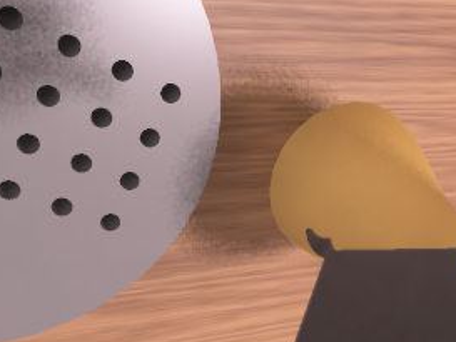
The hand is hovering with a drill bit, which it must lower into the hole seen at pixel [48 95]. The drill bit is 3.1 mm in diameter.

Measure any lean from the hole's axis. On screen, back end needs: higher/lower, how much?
Lower, 9°

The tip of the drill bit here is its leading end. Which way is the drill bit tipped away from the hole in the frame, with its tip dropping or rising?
dropping

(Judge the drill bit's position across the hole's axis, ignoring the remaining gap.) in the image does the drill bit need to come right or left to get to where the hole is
left

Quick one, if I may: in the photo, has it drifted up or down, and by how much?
Down, 8.1 mm

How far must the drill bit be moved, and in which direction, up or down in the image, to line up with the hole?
8.1 mm up

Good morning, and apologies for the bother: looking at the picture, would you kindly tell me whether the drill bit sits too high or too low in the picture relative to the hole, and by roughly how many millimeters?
Too low, by 8.1 mm
